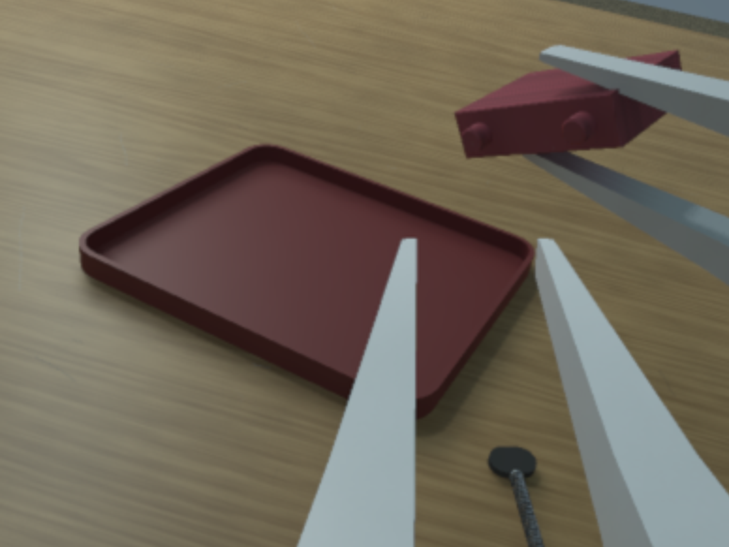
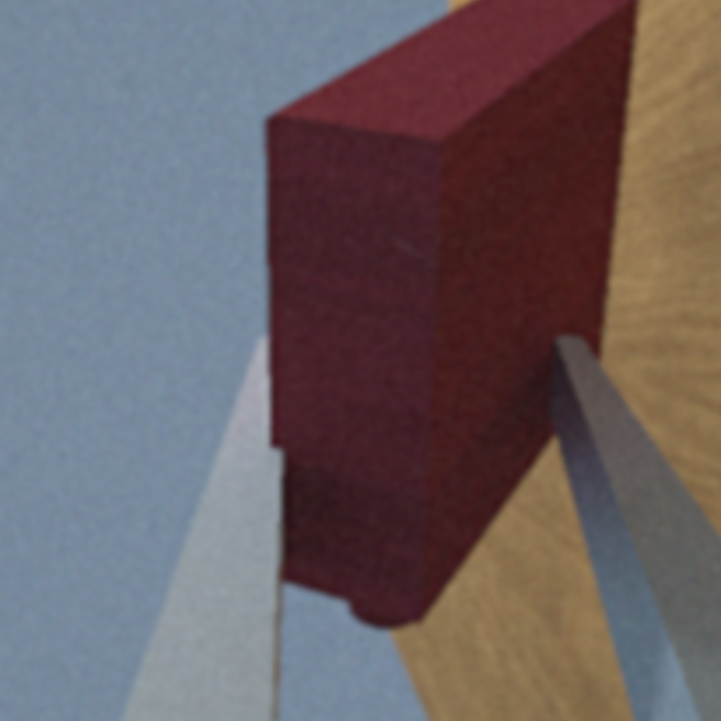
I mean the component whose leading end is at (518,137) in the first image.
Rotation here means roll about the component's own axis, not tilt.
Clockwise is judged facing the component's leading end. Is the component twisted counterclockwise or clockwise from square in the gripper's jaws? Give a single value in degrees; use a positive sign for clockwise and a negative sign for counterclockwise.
-27

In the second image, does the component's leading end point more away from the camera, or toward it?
Away
